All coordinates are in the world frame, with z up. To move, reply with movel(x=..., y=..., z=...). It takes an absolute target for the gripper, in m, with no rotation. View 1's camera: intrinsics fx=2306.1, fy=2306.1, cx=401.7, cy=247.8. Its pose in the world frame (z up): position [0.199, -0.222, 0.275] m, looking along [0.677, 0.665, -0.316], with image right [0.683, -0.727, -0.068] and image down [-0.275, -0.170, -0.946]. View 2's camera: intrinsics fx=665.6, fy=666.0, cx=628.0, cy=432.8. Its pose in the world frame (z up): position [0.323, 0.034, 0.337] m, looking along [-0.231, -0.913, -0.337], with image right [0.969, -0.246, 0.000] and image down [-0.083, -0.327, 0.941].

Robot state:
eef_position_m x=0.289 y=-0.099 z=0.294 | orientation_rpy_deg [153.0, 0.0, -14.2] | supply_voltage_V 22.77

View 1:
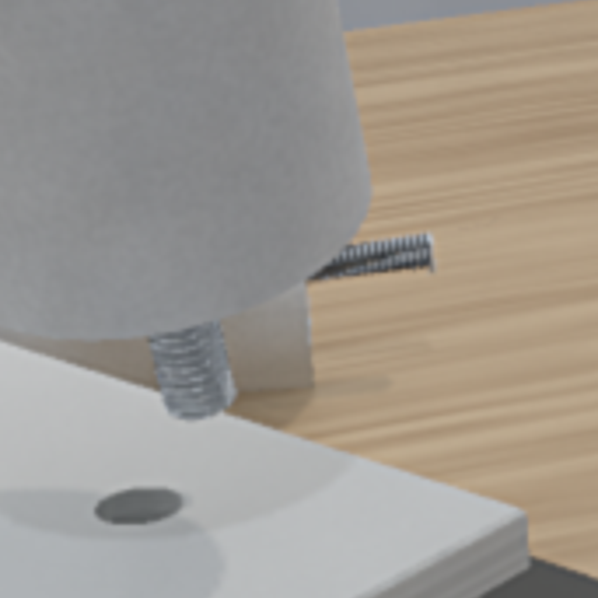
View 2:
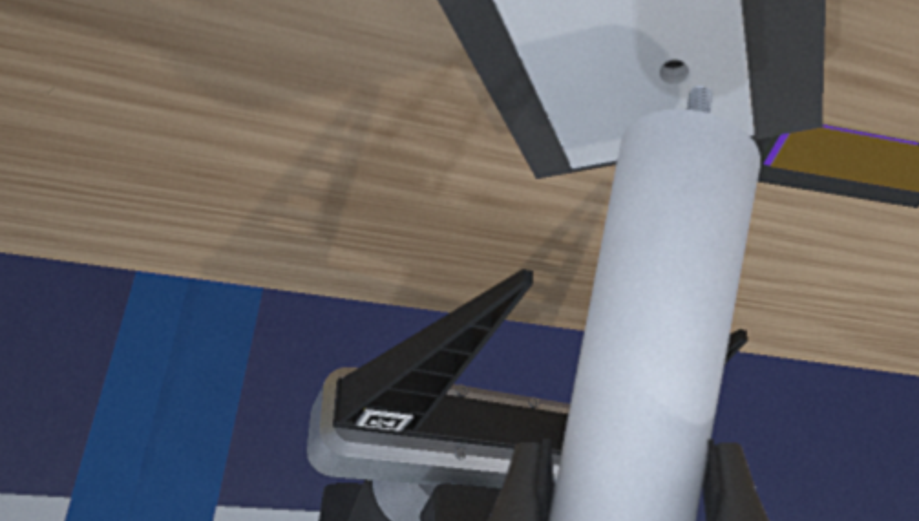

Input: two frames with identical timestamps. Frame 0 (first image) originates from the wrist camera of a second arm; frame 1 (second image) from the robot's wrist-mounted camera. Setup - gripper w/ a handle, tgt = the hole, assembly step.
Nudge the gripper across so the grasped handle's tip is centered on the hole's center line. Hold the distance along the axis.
movel(x=0.283, y=-0.098, z=0.294)
